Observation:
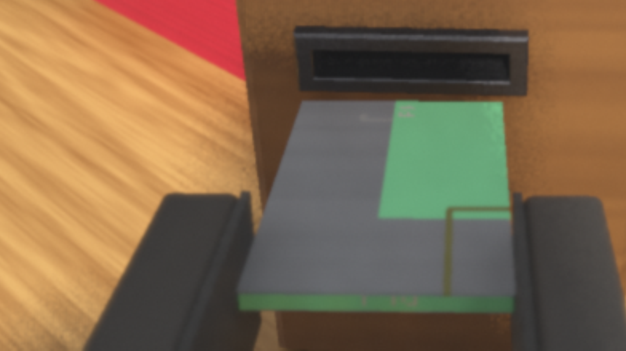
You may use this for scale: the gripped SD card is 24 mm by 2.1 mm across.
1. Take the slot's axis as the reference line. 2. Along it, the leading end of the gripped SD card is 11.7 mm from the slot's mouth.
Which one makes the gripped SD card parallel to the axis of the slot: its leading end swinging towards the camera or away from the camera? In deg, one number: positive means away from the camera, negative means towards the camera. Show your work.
If it were straight, the gripped SD card would be seen about 38° from end-on
It's seen about 31° from end-on
Its back end leans 38 - 31 = 7° towards the camera, so its leading end points away from the camera
Answer: -7
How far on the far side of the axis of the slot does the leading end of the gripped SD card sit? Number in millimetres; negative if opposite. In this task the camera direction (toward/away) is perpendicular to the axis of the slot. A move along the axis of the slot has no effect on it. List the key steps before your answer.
Leading end at [402, 108], slot at [410, 66]
Gap along the axis ≈ 11.7 mm
Pushed straight in, it lands at [410, 53]
Its miss has a component of 13.0 px towards the camera
Scale that way ≈ 6.27 px/mm
Offset = 13.0 / 6.27 = 2.1 mm
Answer: -2.1
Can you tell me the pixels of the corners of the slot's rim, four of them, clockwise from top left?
[311, 50], [509, 54], [509, 82], [314, 78]
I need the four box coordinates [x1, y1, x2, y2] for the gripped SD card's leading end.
[302, 100, 501, 116]
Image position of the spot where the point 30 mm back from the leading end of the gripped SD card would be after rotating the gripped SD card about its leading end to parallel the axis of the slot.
[369, 317]
